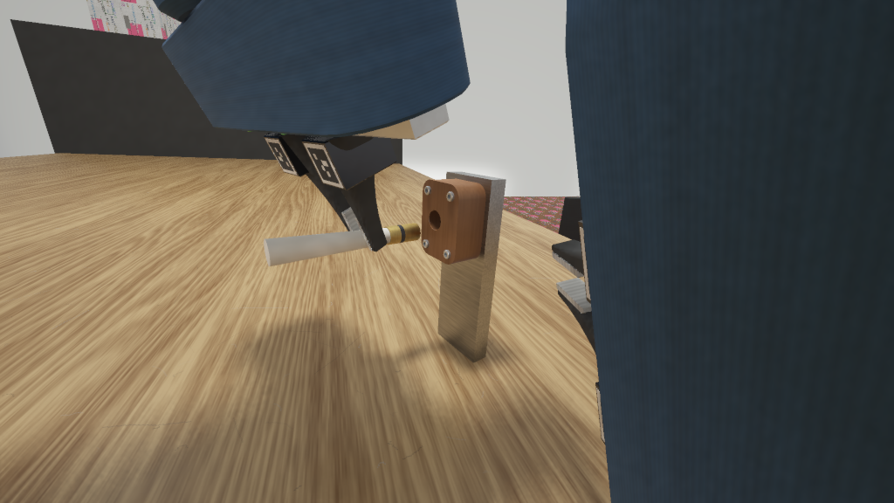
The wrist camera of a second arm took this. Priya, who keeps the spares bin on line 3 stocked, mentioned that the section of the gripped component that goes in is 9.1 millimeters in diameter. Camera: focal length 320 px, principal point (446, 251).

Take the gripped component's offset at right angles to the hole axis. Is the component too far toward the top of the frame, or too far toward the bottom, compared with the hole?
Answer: Too far toward the bottom

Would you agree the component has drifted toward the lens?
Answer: No
